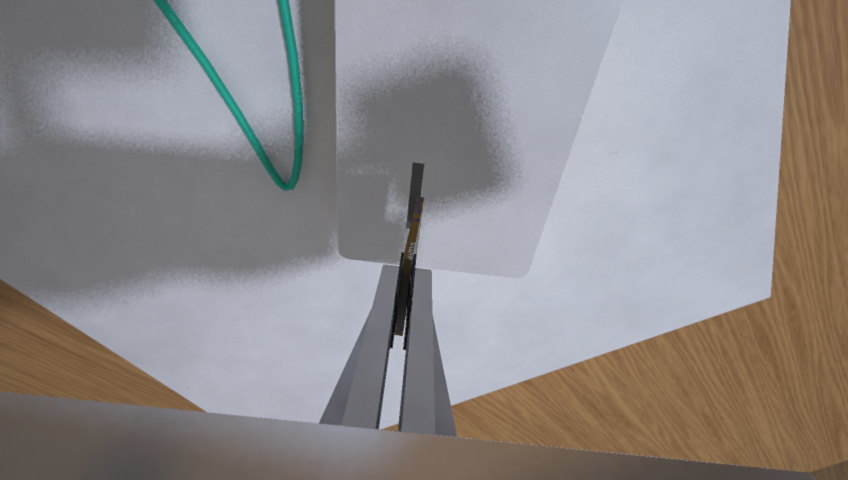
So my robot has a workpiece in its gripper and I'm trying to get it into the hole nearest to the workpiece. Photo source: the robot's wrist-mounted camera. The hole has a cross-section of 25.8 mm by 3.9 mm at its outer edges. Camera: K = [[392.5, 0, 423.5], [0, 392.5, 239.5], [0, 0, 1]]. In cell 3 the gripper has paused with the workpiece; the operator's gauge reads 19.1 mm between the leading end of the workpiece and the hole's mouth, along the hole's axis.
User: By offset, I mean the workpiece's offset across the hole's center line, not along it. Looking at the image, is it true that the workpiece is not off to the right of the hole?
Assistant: No

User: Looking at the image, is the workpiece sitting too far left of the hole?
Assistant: No

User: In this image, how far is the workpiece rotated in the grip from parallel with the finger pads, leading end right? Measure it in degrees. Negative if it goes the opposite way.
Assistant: 3

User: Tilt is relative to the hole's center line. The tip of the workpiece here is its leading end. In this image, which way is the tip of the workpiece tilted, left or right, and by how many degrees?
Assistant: Right, 3 degrees

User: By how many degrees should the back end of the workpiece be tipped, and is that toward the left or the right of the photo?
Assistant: 3°, toward the right.

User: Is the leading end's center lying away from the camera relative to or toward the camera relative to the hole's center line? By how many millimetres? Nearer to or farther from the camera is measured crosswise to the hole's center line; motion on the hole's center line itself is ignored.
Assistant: away, 1 mm

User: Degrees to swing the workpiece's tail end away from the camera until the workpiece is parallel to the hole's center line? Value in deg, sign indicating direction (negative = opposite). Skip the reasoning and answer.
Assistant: 3

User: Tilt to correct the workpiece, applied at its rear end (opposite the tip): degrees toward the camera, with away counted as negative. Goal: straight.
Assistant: -3°
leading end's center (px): (416, 231)
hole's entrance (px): (414, 197)
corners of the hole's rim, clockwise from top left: (412, 162), (424, 163), (416, 229), (405, 228)
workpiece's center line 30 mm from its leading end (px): (403, 294)
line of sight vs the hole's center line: 29°
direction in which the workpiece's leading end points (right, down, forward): [0.08, -0.52, 0.85]
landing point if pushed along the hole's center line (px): (419, 201)
